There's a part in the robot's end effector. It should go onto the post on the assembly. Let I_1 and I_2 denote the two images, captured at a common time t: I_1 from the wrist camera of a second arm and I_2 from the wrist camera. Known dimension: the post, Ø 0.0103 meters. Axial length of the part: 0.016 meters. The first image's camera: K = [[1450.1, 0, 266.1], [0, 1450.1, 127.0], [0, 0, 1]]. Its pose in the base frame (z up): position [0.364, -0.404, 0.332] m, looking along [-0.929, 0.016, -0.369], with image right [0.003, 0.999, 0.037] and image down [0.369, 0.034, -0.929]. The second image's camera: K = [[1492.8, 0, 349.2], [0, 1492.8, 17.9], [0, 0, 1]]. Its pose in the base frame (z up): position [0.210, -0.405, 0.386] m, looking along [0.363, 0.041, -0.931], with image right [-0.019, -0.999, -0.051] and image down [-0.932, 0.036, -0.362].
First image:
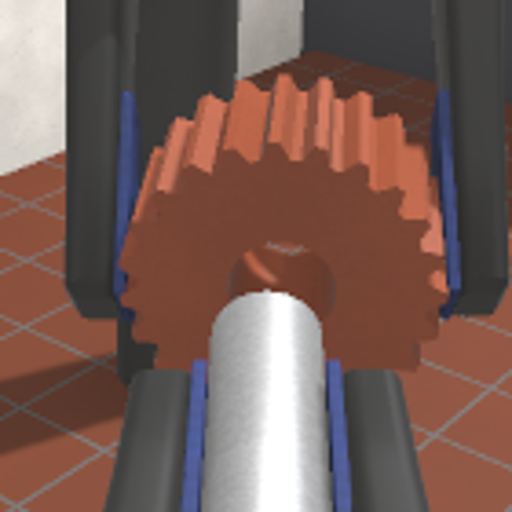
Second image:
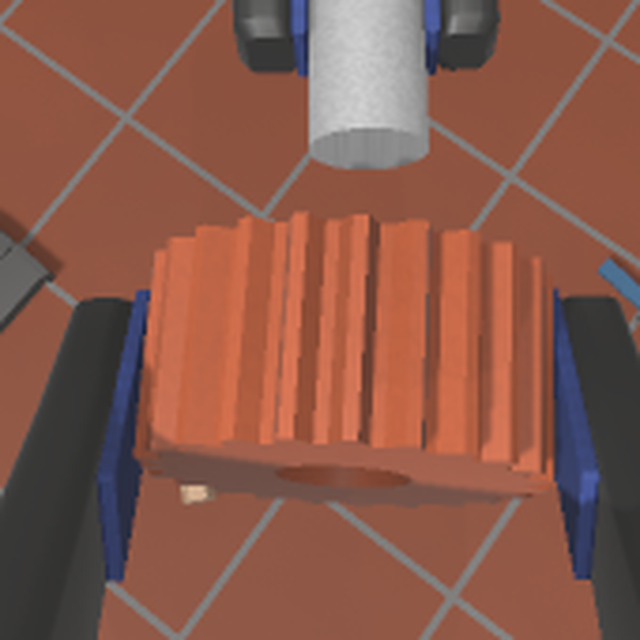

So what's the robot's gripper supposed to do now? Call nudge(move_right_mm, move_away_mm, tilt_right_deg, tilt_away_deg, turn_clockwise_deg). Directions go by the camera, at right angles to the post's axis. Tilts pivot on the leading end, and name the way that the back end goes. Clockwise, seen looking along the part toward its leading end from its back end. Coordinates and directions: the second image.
nudge(1.5, -1.4, 4, 0, 0)
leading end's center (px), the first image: (281, 290)
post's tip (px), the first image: (266, 338)
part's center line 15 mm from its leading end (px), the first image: (289, 216)
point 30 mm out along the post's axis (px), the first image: (266, 186)
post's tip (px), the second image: (368, 149)
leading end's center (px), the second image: (353, 275)
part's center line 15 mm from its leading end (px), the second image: (343, 461)
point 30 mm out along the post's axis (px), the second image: (376, 517)
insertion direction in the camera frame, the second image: [-0.01, -0.90, 0.43]
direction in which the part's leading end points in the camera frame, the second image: [0.05, -0.90, 0.43]
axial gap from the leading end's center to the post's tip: 10.6 mm
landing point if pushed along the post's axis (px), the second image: (351, 155)
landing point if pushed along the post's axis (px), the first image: (282, 351)
